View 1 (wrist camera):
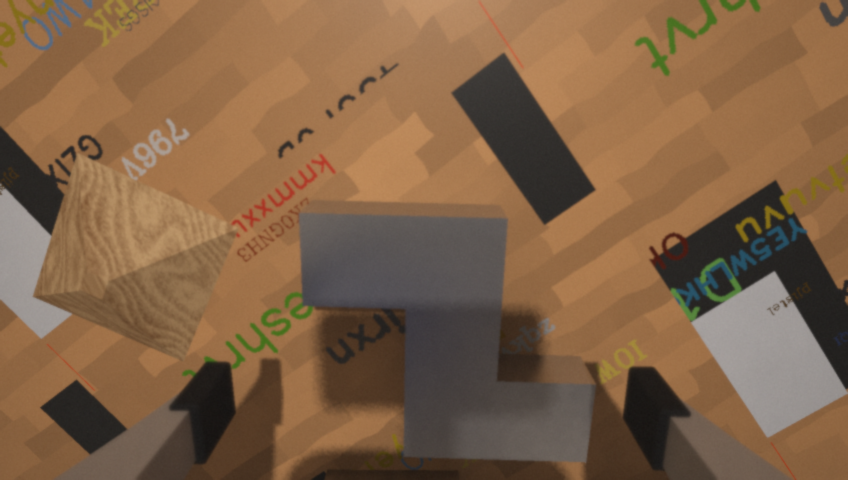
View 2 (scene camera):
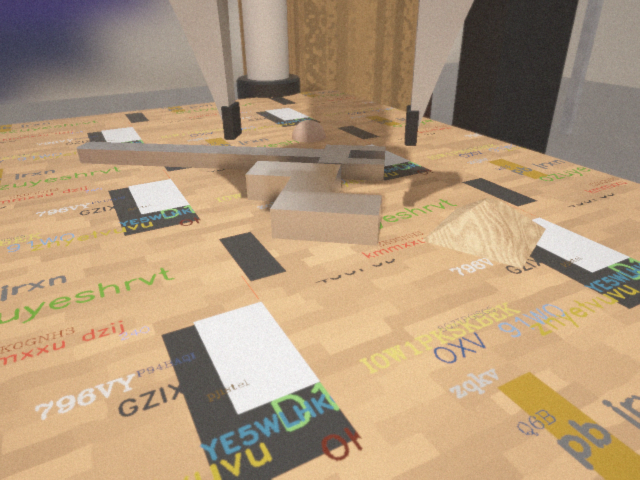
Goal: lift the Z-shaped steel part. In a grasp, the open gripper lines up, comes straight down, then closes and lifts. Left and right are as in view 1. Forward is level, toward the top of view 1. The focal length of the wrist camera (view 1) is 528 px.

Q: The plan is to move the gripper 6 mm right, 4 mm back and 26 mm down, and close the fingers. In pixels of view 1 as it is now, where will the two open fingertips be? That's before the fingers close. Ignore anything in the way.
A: (287, 351) and (613, 355)

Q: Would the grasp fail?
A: Yes

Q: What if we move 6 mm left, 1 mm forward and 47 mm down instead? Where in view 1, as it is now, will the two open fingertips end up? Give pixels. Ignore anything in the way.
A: (267, 308) and (558, 311)

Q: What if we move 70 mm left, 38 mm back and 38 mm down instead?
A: (79, 423) and (365, 427)
